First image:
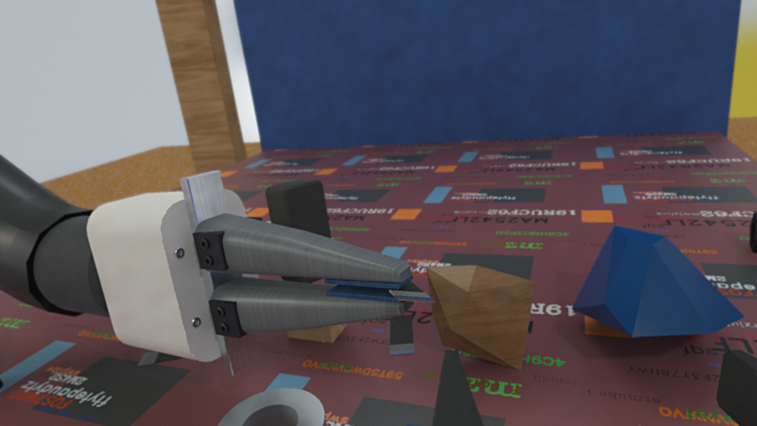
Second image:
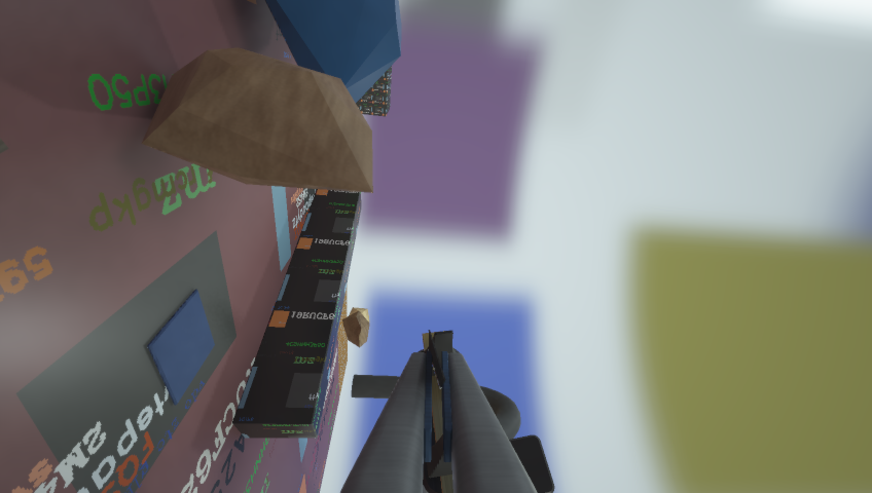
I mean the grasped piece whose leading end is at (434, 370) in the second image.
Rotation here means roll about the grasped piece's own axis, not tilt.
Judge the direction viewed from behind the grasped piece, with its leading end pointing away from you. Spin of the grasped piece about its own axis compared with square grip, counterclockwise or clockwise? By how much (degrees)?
19° counterclockwise
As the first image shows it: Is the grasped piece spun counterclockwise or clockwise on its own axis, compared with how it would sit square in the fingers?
clockwise
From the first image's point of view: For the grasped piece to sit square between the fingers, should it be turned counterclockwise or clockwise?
counterclockwise
